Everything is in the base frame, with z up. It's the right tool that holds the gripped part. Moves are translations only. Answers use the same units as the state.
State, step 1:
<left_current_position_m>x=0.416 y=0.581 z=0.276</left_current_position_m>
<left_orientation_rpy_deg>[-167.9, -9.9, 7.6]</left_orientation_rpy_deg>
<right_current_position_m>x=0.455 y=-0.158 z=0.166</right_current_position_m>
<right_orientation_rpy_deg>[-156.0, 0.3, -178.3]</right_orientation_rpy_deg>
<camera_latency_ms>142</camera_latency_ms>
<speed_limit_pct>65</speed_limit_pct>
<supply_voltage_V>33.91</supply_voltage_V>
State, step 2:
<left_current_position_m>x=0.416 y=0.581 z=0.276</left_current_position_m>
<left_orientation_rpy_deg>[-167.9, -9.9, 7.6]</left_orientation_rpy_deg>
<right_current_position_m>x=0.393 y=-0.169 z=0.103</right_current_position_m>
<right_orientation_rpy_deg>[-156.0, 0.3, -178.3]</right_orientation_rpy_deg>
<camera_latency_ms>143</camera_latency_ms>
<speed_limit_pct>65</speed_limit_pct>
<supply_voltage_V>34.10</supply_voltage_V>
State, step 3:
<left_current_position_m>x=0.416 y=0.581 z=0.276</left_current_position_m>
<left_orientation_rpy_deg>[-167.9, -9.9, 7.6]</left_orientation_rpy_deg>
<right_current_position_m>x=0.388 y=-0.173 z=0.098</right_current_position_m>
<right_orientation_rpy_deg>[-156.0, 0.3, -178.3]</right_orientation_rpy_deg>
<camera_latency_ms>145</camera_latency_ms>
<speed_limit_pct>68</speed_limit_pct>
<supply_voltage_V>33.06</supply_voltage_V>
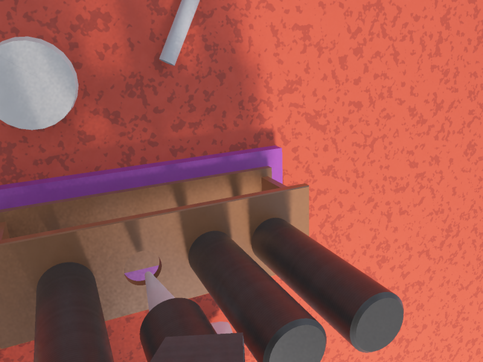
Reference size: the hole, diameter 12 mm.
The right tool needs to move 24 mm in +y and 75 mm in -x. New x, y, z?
x=0.313 y=-0.149 z=0.098
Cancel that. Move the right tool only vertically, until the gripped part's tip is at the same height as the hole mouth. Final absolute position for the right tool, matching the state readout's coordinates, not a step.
x=0.388 y=-0.173 z=0.093
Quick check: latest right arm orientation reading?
[-156.0, 0.3, -178.3]
